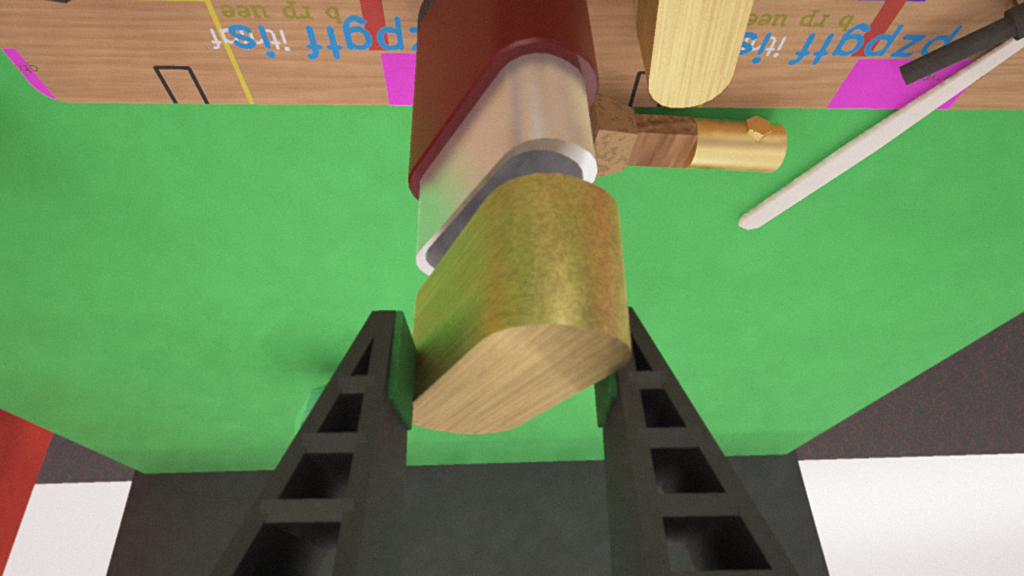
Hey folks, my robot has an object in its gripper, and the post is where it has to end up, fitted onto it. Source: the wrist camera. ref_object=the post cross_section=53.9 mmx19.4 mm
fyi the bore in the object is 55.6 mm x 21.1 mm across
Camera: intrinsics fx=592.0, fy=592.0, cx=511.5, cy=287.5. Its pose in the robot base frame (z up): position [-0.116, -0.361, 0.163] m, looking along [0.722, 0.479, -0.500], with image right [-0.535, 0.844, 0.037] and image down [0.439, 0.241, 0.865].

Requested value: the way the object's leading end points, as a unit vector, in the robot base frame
[-0.04, 0.04, -1.00]

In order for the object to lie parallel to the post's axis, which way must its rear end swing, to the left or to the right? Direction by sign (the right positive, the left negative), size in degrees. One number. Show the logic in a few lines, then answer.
Leading end at [505, 263]
20 mm back along its center line: [503, 356]
If it were straight, that would be at [508, 356]
The difference has a component of 6.0 px to the left
At about 5.47 px/mm, that's 6.0 / 5.47 = 1.1 mm
Its rear end leans asin(1.1 / 20) = 3° that way, so its leading end points to the right
Final answer: +3

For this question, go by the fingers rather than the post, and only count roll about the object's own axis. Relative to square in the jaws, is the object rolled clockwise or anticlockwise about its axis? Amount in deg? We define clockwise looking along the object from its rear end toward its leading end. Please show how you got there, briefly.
Across its leading end, its midline runs from [448, 248] to [558, 277]
Square in the fingers, that would run from [445, 262] to [566, 264]
So it's rolled about 27° clockwise
Final answer: clockwise, 27°

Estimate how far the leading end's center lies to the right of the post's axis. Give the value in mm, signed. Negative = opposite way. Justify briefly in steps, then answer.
Leading end at [505, 263], post at [497, 222]
Gap along the axis ≈ 11.8 mm
Pushed straight on, it lands at [503, 216]
Its miss has a component of 6.4 px to the right
Scale that way ≈ 4.74 px/mm
Offset = 6.4 / 4.74 = 1.4 mm
Final answer: +1.4

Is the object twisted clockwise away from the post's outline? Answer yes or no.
No

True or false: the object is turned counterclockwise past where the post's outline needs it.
True

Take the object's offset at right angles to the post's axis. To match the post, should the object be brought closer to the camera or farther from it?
Farther

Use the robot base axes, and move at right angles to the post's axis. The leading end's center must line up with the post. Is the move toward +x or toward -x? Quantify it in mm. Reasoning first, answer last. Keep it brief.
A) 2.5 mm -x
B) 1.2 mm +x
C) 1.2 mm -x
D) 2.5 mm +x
Move to the right ≈ -1.4 mm, along [-0.54, 0.84, 0.00]
Move away from the viewer ≈ 2.1 mm, along [0.84, 0.54, 0.00]
x: -1.4 × -0.54 + 2.1 × 0.84 = 2.5 mm
Final answer: D

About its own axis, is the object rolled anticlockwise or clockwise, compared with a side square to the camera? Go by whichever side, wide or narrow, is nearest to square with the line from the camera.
clockwise
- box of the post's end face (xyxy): [417, 138, 596, 282]
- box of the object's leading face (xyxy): [416, 172, 617, 323]
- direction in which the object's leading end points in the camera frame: [0.02, -0.87, 0.49]
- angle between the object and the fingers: 2°
